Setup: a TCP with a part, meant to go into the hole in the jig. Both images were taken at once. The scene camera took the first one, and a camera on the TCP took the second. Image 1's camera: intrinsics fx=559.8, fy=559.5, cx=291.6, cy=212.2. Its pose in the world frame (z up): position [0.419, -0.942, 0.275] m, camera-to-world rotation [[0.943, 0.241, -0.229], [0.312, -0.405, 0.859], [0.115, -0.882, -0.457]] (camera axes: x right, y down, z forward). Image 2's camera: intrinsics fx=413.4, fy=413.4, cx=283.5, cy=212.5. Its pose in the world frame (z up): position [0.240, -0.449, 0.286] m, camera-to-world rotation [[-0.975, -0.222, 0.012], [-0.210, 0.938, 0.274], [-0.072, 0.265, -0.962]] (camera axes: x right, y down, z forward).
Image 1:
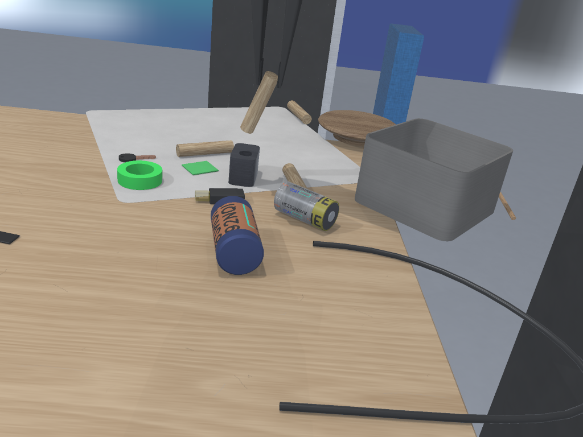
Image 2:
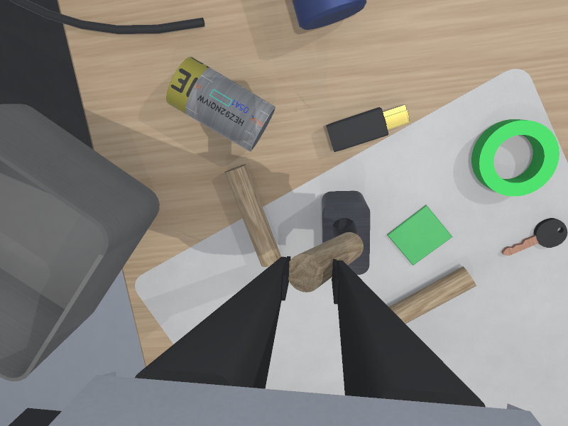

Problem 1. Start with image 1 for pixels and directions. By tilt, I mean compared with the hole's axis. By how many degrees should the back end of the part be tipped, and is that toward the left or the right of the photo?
18°, toward the left.
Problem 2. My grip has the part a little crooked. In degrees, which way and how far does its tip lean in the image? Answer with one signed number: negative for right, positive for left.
18°
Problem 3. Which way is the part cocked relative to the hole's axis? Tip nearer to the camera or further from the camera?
Further
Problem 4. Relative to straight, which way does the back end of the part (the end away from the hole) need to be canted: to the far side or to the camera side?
Far side
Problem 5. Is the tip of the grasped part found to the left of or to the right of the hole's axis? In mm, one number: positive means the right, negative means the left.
-1.0
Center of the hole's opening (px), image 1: (245, 153)
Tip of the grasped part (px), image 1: (246, 129)
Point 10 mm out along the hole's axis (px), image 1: (246, 145)
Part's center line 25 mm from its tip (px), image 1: (255, 111)
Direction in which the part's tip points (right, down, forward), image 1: [-0.42, 0.69, 0.58]
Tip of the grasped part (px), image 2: (349, 246)
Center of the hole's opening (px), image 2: (344, 230)
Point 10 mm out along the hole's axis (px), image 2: (345, 235)
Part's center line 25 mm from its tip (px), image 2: (337, 253)
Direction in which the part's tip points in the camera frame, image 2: [0.40, -0.08, 0.91]
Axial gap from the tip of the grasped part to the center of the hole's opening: 29.4 mm
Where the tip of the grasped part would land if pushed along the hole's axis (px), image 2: (345, 230)
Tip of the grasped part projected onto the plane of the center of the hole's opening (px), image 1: (244, 153)
